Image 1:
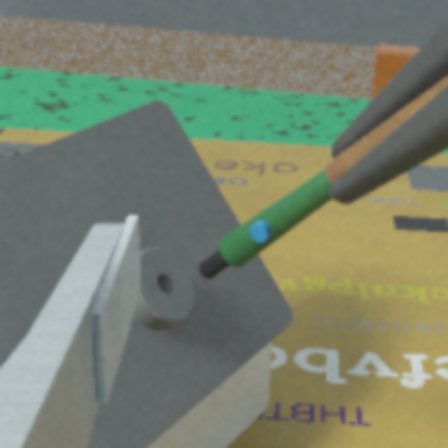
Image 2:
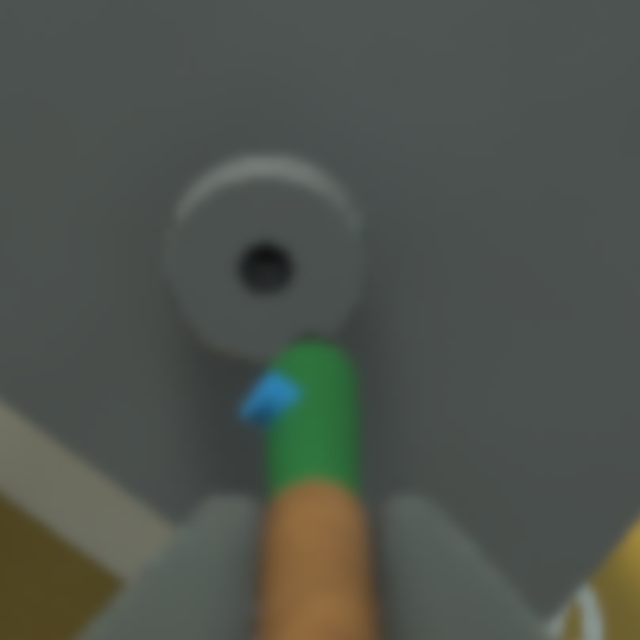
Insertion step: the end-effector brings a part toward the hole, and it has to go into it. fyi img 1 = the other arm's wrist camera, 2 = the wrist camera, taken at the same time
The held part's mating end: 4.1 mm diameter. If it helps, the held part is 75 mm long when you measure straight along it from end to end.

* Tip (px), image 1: [205, 270]
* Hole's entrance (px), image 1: [165, 283]
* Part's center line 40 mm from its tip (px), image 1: [336, 178]
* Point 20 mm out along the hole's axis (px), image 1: [231, 245]
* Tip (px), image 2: [310, 357]
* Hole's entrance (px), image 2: [265, 269]
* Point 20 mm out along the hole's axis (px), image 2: [257, 351]
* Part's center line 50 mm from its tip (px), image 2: [317, 590]
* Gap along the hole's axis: 5.9 mm
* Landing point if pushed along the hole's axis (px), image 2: [311, 333]
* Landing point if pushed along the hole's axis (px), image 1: [187, 281]
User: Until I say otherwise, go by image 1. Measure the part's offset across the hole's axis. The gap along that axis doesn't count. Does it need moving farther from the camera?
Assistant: No.
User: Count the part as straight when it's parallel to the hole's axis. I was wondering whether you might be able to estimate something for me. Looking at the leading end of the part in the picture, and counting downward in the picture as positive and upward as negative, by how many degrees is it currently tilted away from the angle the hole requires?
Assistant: +4°
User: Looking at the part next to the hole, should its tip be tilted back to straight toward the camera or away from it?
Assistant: Its tip should be tilted back toward the camera.
